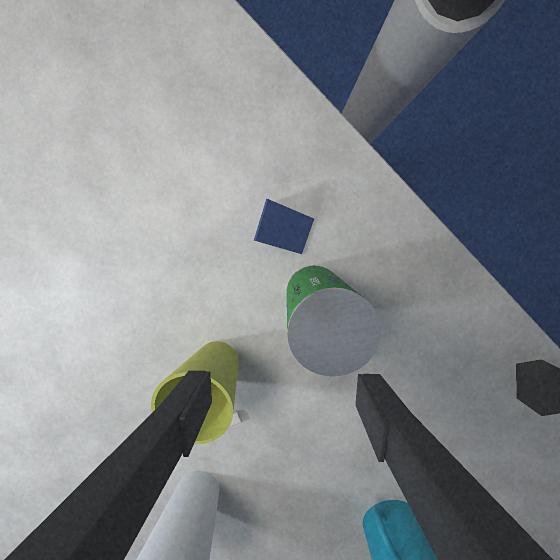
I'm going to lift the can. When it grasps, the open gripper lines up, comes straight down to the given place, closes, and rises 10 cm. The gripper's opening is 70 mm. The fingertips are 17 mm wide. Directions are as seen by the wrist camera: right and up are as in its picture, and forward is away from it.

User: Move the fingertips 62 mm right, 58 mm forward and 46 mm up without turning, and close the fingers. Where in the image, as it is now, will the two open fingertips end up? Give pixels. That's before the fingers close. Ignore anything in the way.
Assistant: (318, 288) and (414, 289)

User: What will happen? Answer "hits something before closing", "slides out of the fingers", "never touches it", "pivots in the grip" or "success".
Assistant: hits something before closing

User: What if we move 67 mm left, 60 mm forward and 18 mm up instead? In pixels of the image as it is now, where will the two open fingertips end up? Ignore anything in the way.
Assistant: (145, 326) and (239, 327)

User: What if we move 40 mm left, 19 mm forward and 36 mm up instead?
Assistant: (151, 307) and (274, 308)
